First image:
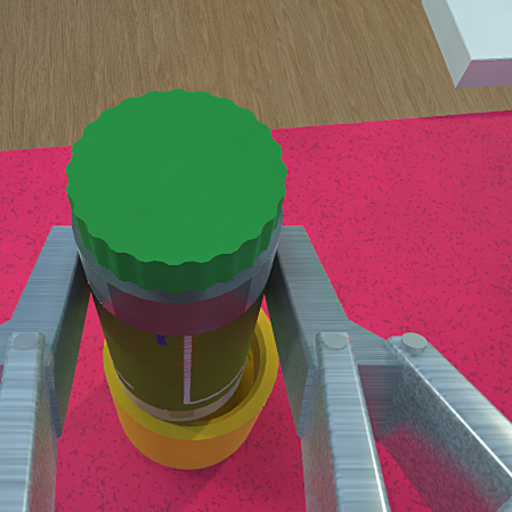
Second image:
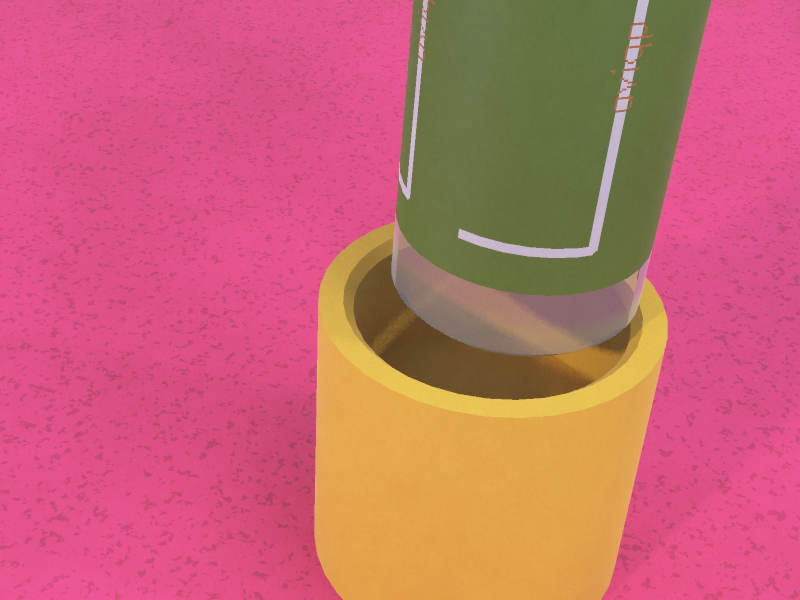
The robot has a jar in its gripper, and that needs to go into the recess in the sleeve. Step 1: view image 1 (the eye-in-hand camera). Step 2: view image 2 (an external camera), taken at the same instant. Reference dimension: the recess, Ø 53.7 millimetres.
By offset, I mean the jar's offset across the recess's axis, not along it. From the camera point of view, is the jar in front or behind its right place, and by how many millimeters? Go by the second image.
Behind, 4 mm

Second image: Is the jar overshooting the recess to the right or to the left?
right
